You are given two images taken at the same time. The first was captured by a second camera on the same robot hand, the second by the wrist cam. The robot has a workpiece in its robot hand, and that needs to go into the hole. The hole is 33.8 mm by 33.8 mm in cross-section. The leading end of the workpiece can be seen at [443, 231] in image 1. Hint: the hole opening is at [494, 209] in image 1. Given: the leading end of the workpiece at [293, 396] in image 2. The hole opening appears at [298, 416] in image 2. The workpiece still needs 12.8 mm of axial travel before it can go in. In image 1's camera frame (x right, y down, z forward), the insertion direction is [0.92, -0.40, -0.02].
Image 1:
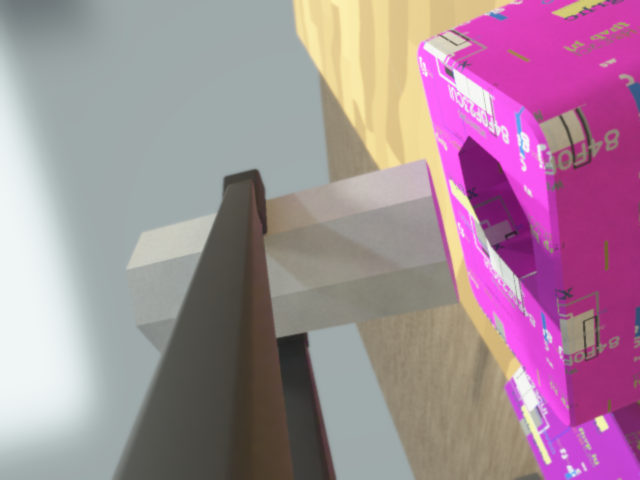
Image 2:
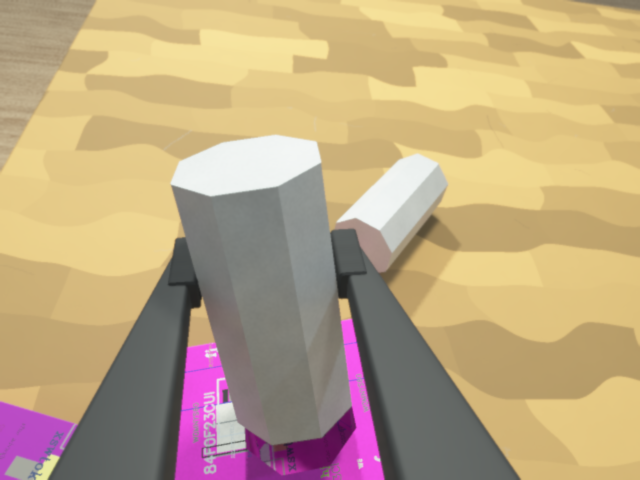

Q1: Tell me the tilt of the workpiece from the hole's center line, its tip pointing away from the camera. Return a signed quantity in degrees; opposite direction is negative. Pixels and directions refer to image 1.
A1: -13.3
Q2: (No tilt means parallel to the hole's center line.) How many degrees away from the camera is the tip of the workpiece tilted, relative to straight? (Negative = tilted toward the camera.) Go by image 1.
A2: -13.3°
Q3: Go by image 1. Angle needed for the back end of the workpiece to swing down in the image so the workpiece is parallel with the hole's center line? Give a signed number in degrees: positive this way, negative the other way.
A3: 10.7
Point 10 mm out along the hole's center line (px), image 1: [454, 226]
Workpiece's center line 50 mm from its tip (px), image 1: [246, 275]
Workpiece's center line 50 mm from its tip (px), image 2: [264, 249]
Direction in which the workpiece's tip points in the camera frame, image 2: [0.12, 0.86, 0.49]
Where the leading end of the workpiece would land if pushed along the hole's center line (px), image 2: [298, 416]
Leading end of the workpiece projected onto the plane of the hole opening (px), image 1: [494, 209]
